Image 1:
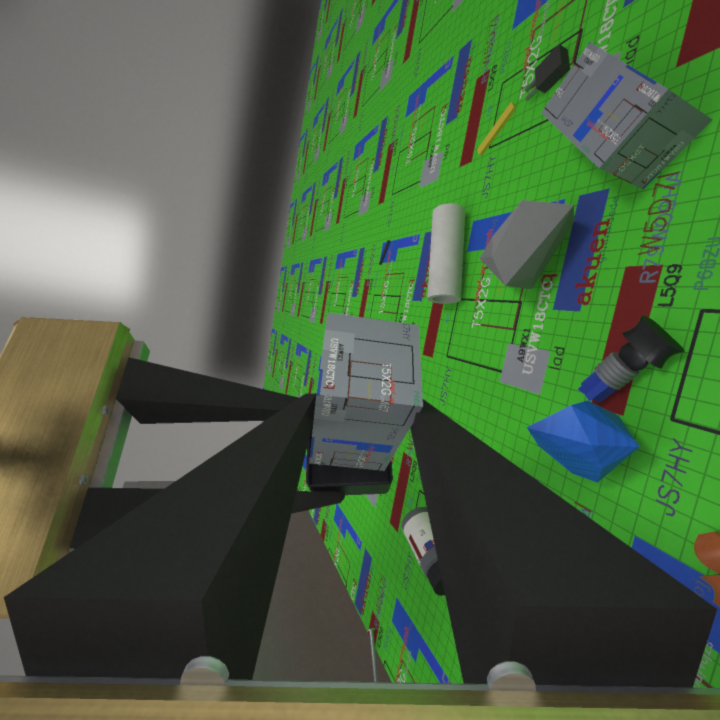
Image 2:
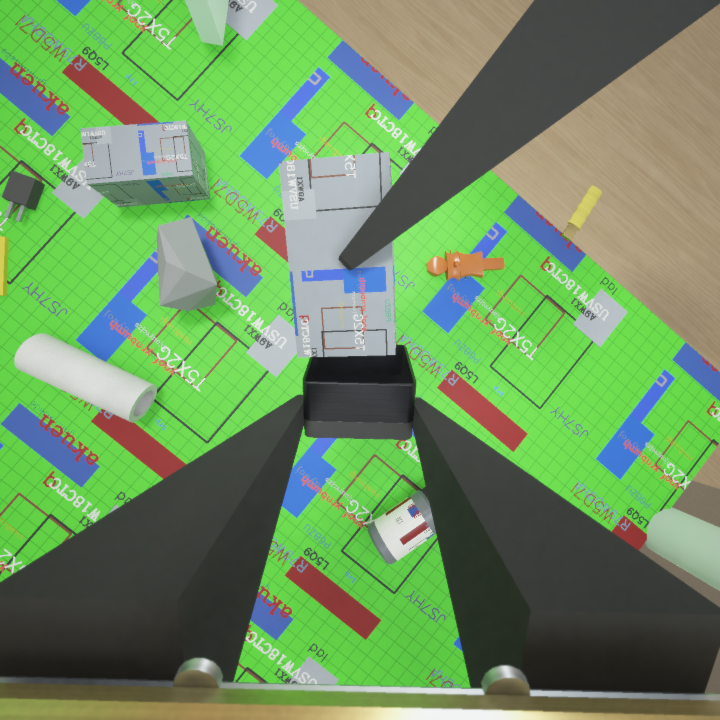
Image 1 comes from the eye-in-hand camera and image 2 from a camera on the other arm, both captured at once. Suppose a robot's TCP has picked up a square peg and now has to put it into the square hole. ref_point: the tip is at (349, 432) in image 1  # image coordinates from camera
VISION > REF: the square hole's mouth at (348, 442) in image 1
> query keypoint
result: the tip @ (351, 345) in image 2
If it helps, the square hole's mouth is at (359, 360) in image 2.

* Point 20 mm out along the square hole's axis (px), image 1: (347, 429)
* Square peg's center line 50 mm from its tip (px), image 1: (365, 380)
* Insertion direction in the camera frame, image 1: [0.00, 0.50, 0.87]
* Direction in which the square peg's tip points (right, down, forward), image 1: [-0.14, 0.56, 0.81]
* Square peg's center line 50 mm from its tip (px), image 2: (344, 217)
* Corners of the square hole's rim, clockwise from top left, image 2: (317, 343), (403, 345), (414, 383), (304, 380)
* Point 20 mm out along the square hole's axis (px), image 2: (361, 314)
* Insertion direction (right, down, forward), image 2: [-0.02, 0.92, 0.39]
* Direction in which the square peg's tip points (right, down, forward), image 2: [0.05, 0.97, 0.25]
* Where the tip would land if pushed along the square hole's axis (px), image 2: (351, 360)
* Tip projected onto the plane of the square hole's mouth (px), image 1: (349, 436)

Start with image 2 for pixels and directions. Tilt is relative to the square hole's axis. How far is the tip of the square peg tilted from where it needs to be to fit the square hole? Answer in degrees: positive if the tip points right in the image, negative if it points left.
+4°

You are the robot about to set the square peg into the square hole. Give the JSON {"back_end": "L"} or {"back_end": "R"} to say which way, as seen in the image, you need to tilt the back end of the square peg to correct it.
{"back_end": "R"}

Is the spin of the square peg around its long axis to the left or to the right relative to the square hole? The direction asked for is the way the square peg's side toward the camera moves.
Left

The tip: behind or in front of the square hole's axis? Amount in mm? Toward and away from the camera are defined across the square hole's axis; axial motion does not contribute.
Behind, 0.7 mm

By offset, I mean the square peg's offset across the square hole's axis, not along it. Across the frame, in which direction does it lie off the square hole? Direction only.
left

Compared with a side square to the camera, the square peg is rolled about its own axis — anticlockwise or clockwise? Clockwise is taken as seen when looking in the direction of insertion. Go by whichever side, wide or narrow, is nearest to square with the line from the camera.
Clockwise

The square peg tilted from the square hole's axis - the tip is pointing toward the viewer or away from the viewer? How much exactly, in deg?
Toward, 8 degrees

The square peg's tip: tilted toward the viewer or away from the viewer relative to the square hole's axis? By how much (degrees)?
Toward, 8 degrees
